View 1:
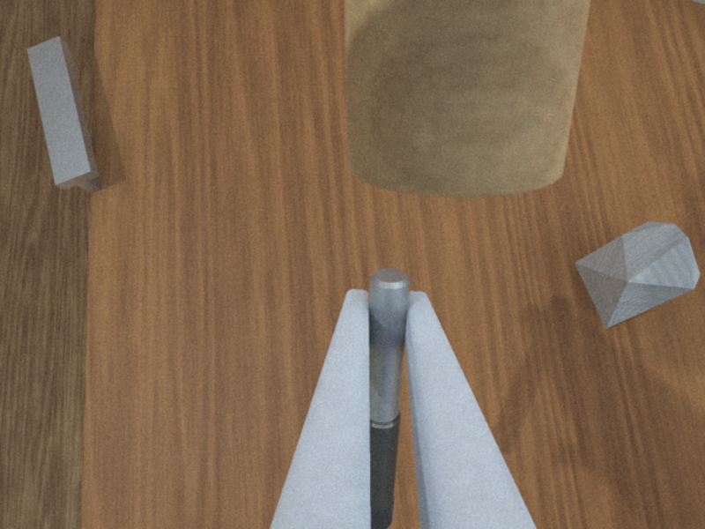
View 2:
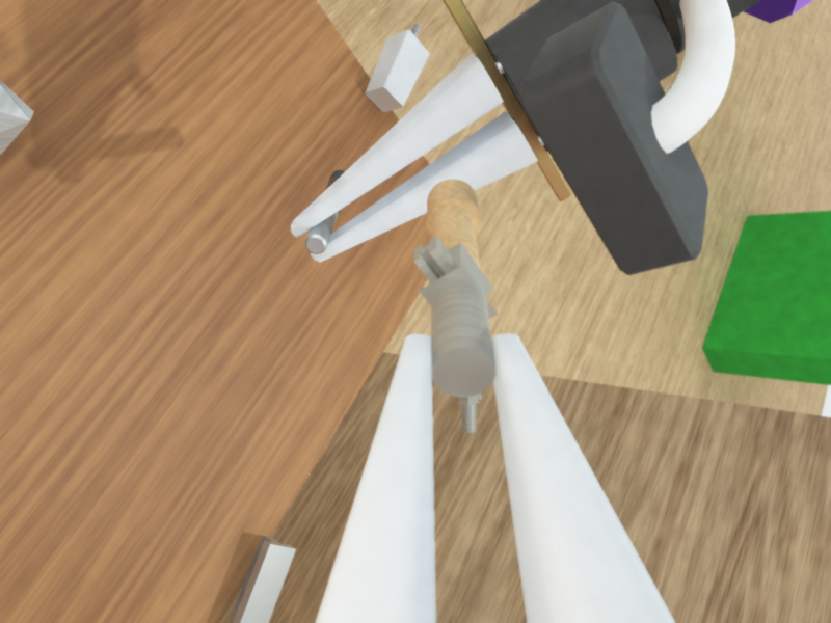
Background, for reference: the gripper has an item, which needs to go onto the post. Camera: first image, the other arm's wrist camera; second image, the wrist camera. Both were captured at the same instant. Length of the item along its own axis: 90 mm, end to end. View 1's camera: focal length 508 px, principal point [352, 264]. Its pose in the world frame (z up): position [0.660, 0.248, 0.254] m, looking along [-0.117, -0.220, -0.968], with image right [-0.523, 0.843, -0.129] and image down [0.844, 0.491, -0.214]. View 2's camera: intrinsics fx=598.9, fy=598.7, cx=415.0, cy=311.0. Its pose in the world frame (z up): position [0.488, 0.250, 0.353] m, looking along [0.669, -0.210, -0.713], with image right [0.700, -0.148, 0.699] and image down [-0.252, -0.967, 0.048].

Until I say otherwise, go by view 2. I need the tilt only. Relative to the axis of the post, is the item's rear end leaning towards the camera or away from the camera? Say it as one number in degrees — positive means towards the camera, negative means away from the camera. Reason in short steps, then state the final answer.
If it were straight, the item would be seen about 21° from end-on
It's seen about 24° from end-on
Its rear end leans 24 - 21 = 3° away from the camera, so its leading end points towards the camera
Answer: -3
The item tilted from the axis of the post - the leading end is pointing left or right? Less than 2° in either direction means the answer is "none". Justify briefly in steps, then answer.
Leading end at [451, 202]
50 mm back along its center line: [457, 277]
If it were straight, that would be at [457, 269]
The difference has a component of 1.4 px right
At about 3.63 px/mm, that's 1.4 / 3.63 = 0.4 mm
Its rear end leans asin(0.4 / 50) = 0° that way
Answer: none
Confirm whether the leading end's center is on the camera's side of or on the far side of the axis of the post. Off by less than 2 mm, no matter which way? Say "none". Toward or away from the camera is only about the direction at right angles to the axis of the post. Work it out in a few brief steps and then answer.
View 2: leading end at [451, 202], post at [315, 245]
View 1: leading end at [451, 167], post at [390, 275]
Let g be the gap along the axis, d the offset away from view 2's camera, and s the offset to the right in view 2
s ≈ 48.5 mm
In view 2 it looks -30.8 mm out along the axis: 0.46 g + 0.87 d - 0.17 s = -30.8
In view 1 it looks 9.1 mm out along the axis: 0.89 g + 0.31 d - 0.34 s = 9.1
Solving: g = 46.3 mm, d = -50.4 mm
Answer: camera's side
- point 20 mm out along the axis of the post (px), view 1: [395, 197]
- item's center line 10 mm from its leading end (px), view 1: [460, 34]
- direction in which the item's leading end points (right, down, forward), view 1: [0.02, 0.91, 0.42]
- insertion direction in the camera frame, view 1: [-0.02, 0.89, 0.45]
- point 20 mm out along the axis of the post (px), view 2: [307, 265]
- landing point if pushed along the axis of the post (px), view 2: [448, 160]
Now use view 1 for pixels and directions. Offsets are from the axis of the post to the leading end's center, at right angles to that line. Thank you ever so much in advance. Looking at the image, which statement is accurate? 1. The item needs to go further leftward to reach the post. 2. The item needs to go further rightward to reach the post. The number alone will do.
1
